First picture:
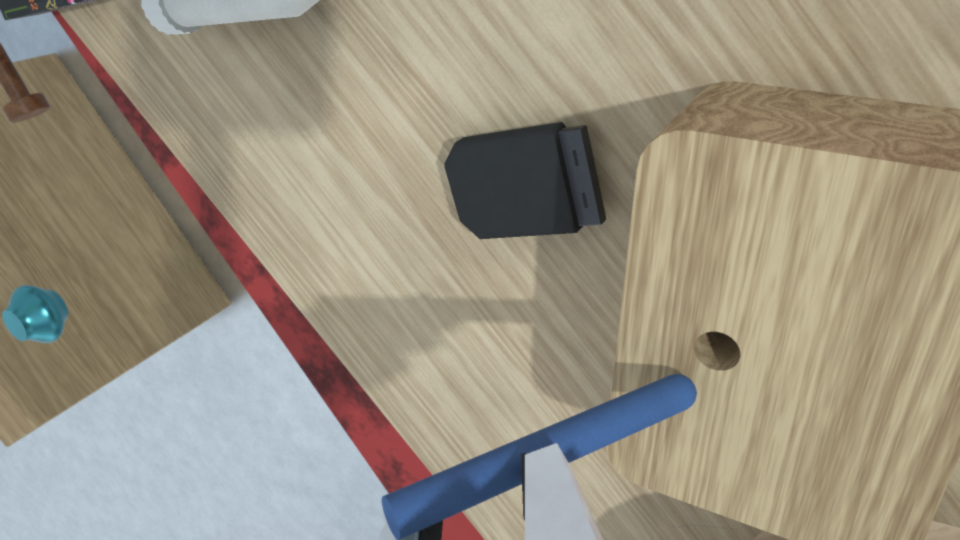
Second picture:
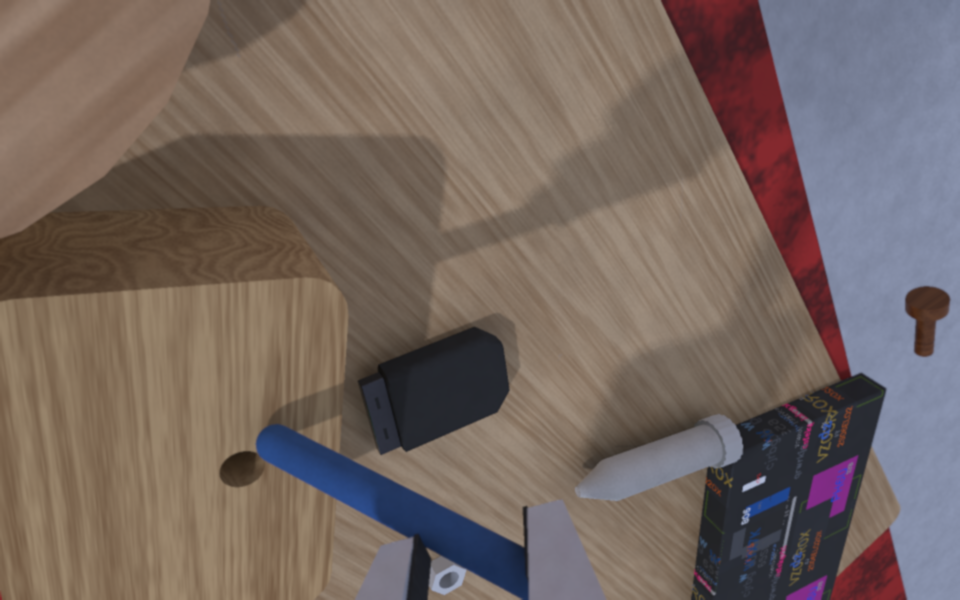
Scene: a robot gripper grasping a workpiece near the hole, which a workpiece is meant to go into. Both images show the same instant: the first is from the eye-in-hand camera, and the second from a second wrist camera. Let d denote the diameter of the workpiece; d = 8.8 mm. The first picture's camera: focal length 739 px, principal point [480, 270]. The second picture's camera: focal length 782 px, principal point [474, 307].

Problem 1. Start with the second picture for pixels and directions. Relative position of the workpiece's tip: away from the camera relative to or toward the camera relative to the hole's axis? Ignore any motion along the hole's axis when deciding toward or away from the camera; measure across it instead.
Toward
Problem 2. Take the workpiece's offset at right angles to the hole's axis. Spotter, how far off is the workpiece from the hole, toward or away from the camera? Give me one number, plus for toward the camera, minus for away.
+8.9 mm
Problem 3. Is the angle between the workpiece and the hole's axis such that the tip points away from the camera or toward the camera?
Toward
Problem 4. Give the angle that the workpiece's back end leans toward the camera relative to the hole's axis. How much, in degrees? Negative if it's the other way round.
-7
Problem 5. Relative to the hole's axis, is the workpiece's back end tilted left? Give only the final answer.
No
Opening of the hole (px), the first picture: [716, 351]
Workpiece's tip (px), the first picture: [691, 386]
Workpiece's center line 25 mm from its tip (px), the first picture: [607, 423]
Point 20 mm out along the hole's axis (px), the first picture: [695, 399]
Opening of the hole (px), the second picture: [242, 469]
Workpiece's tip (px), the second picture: [261, 436]
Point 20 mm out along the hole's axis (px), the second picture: [261, 526]
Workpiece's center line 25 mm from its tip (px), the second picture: [346, 480]
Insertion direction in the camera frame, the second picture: [-0.43, -0.45, 0.78]
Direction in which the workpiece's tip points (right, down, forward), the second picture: [-0.85, -0.31, 0.44]
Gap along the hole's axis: 2.2 mm
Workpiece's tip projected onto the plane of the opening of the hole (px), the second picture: [259, 430]
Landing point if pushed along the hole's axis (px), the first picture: [693, 381]
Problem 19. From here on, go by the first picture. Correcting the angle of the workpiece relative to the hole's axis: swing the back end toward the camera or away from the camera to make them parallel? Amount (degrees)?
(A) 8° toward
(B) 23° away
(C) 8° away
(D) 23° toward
A
